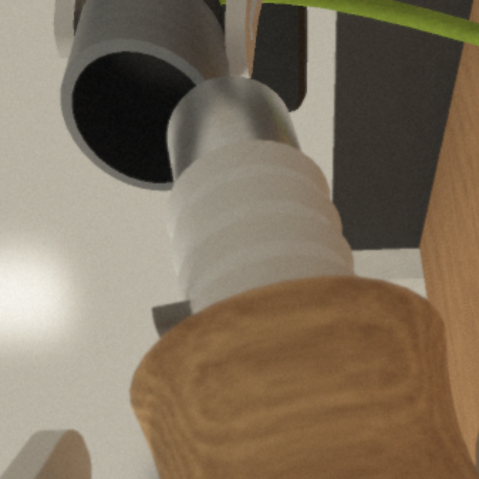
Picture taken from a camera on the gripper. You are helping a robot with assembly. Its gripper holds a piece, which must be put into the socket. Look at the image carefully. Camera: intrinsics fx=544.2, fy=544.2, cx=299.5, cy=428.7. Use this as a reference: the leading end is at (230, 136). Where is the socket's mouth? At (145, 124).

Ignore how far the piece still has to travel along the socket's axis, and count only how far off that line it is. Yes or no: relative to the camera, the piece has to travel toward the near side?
No
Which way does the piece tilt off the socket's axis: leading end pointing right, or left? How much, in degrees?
11° left
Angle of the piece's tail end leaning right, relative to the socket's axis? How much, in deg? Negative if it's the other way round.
11
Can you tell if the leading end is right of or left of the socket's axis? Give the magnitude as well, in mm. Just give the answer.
14.1 mm right
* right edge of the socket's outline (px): (214, 141)
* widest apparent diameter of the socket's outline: 154 px
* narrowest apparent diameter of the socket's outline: 119 px
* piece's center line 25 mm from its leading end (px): (257, 246)
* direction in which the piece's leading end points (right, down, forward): [-0.22, -0.88, 0.43]
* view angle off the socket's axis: 37°
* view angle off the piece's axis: 36°
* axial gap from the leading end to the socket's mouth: 5.0 mm
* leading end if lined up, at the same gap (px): (142, 144)
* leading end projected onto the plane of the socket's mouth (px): (231, 117)
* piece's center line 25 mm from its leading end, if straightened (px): (224, 248)
